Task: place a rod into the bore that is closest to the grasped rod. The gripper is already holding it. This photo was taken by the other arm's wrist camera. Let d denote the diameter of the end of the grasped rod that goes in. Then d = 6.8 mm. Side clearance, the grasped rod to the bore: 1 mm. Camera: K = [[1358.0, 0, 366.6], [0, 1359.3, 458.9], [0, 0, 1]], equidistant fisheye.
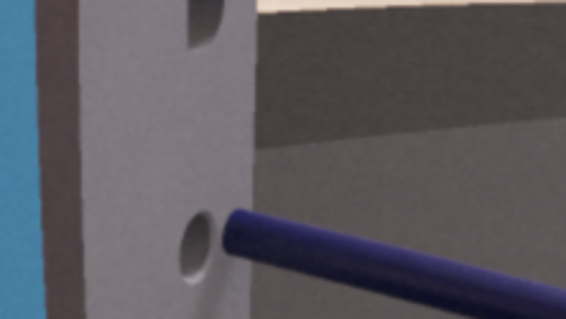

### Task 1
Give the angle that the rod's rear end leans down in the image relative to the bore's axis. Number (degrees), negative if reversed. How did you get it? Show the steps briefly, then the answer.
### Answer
Tip at [234, 231]
30 mm back along its center line: [434, 282]
If it were straight, that would be at [436, 273]
The difference has a component of 8.9 px down in the image
At about 7.69 px/mm, that's 8.9 / 7.69 = 1.2 mm
Its rear end leans asin(1.2 / 30) = 2° that way, so its tip points up in the image
=> 2
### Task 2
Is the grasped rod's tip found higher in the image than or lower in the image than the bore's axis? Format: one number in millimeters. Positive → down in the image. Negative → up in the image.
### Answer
-3.0
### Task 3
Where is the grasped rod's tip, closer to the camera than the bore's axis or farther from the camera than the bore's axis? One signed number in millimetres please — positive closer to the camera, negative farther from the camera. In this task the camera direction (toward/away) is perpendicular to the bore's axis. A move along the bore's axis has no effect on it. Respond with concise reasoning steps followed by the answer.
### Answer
Tip at [234, 231], bore at [198, 247]
Gap along the axis ≈ 0.3 mm
Pushed straight in, it lands at [232, 231]
Its miss has a component of 30.1 px farther from the camera
Scale that way ≈ 3.42 px/mm
Offset = 30.1 / 3.42 = 8.8 mm
=> -8.8
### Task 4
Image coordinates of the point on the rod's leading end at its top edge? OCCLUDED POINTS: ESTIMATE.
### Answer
[240, 208]
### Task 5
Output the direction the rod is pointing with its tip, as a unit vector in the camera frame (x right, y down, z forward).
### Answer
[-0.90, -0.28, 0.33]
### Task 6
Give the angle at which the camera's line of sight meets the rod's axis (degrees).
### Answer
63°
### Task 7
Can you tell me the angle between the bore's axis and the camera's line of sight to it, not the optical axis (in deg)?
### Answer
62°
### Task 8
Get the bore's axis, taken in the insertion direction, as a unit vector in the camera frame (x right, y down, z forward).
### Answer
[-0.91, -0.24, 0.33]
